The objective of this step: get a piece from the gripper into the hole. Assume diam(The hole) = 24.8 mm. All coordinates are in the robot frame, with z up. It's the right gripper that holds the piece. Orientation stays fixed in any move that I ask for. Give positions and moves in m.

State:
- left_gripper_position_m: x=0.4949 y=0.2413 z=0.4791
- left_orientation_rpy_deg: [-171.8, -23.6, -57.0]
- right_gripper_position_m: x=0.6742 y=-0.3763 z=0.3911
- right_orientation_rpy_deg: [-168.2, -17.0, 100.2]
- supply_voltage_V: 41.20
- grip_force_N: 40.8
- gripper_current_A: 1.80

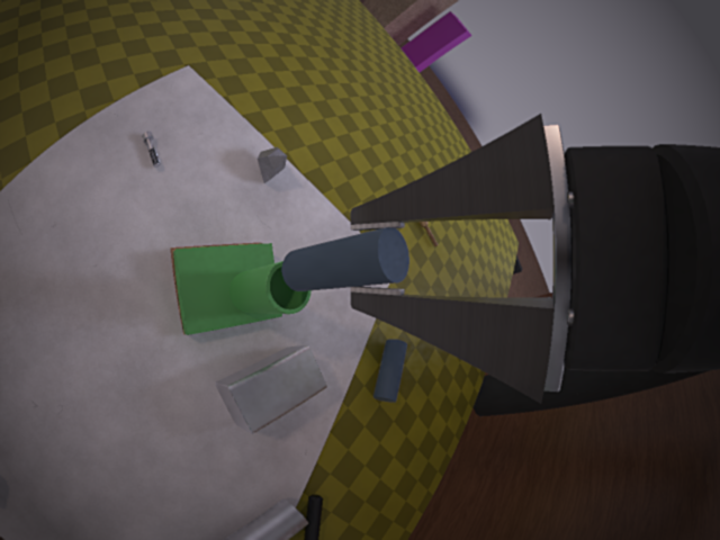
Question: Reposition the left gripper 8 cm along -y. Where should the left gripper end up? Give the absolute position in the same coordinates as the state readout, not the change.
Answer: x=0.4949 y=0.1613 z=0.4791
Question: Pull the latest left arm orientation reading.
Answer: [-171.8, -23.6, -57.0]
